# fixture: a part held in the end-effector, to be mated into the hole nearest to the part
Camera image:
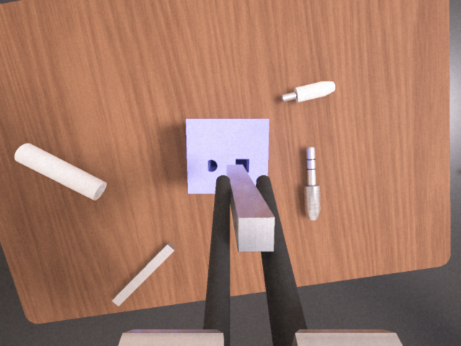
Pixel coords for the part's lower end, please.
(234, 172)
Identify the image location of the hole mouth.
(242, 165)
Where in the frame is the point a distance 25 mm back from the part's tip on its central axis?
(238, 184)
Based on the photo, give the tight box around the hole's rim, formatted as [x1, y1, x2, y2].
[235, 159, 249, 172]
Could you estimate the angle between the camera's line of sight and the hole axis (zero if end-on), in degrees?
8
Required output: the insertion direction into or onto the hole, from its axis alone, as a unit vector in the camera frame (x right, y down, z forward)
[0.00, -0.18, 0.98]
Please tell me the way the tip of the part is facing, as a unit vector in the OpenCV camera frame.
[-0.05, -0.20, 0.98]
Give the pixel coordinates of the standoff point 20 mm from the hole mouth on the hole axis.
(243, 170)
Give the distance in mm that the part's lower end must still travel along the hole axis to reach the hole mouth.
Unclear when looking along the axis: about 26 to 43 mm. A look from the side would settle it.
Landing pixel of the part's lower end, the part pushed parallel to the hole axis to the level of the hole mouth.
(233, 162)
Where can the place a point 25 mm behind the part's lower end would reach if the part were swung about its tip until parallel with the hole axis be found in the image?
(235, 183)
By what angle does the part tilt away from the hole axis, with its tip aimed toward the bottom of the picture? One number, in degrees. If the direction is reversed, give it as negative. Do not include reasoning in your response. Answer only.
-1
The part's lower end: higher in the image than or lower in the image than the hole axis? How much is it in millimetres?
2 mm higher
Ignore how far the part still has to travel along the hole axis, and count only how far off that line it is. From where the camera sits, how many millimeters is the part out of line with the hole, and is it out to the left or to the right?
6 mm, to the left
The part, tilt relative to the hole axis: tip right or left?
left
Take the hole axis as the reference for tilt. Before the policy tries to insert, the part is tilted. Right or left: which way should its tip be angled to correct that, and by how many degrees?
Right, 3 degrees
